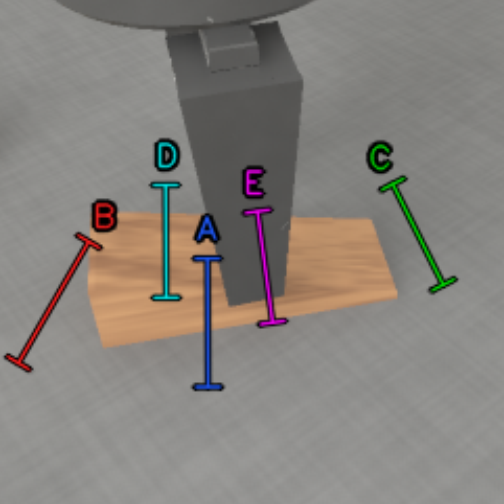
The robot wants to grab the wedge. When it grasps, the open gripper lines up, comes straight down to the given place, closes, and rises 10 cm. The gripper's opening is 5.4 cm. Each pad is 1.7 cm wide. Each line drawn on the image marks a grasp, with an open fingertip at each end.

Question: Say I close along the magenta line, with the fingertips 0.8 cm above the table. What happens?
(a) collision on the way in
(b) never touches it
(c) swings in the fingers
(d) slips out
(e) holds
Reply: e
